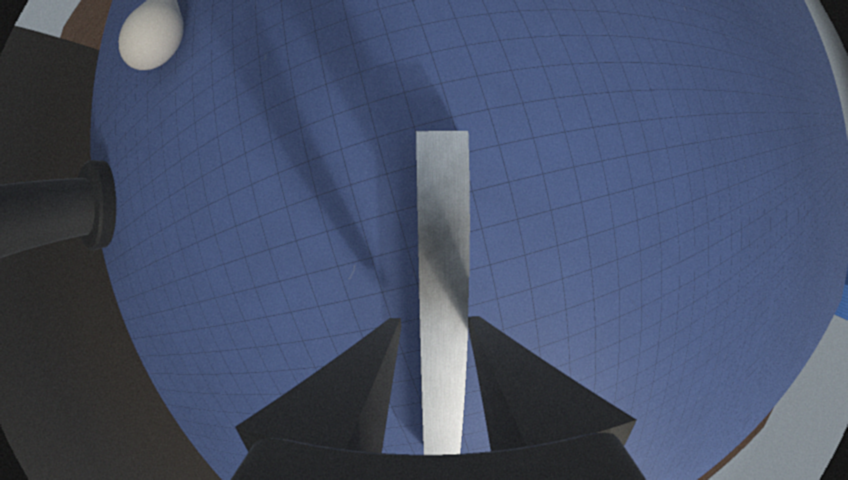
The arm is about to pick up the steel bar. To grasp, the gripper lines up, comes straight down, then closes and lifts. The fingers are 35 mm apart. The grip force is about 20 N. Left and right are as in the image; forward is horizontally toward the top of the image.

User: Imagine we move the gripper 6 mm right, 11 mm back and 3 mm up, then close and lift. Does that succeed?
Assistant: Yes.
